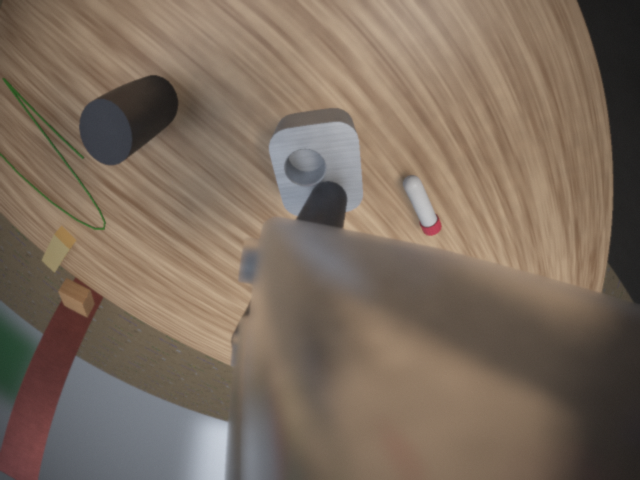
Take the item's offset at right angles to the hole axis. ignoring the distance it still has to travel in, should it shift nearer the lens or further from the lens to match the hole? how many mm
nearer the lens, 15.1 mm
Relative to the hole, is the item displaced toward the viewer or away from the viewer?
Away from the viewer
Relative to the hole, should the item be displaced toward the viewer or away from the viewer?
Toward the viewer
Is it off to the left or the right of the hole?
right
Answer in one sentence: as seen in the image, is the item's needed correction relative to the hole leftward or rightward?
Its needed correction is leftward.
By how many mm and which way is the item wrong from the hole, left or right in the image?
12.5 mm right
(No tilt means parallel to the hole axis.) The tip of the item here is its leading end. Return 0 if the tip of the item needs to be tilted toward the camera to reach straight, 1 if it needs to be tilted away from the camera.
0
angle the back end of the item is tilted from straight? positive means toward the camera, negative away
+15°
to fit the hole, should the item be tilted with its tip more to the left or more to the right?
left
